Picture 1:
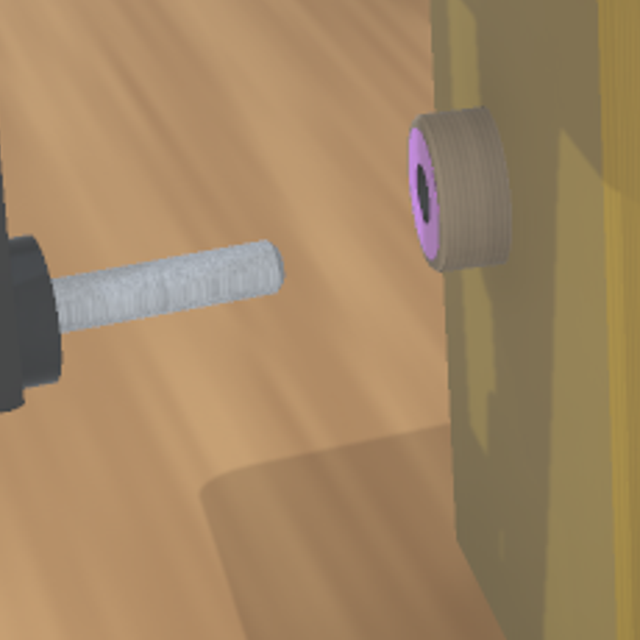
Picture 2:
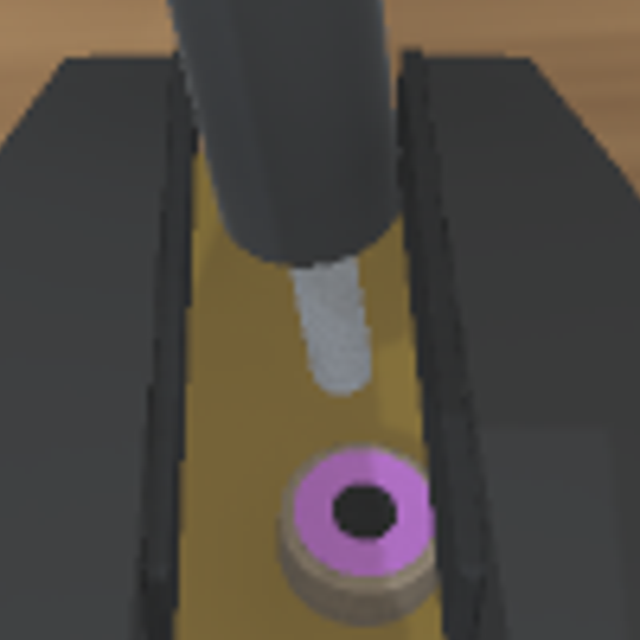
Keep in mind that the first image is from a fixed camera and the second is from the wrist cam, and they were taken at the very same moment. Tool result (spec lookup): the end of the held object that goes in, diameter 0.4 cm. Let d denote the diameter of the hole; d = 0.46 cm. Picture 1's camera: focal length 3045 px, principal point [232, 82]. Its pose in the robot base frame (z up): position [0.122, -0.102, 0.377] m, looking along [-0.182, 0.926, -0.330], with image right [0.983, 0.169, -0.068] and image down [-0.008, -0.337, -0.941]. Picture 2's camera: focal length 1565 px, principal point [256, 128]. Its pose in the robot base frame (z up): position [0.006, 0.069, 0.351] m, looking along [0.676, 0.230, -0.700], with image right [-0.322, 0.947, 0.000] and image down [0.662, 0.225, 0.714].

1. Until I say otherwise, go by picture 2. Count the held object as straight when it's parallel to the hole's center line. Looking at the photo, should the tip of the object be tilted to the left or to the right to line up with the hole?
To the left.

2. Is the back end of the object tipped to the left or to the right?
left

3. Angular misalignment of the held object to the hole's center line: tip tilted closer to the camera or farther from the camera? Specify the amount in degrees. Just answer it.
1 deg farther

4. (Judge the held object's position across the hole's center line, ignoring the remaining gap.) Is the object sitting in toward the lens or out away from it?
out

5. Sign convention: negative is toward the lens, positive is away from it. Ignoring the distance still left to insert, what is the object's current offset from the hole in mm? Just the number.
3.3
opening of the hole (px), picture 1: [423, 194]
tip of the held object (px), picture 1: [278, 265]
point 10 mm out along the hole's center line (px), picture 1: [291, 210]
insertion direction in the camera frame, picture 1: [0.98, -0.12, 0.13]
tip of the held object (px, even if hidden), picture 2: [343, 374]
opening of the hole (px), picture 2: [364, 511]
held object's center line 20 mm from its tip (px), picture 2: [306, 171]
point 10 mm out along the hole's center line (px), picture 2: [371, 431]
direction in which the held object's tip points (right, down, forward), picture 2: [0.14, 0.69, 0.71]
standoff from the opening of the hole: 11.5 mm
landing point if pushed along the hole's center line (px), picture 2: [337, 468]
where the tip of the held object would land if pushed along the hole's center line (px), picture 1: [431, 245]
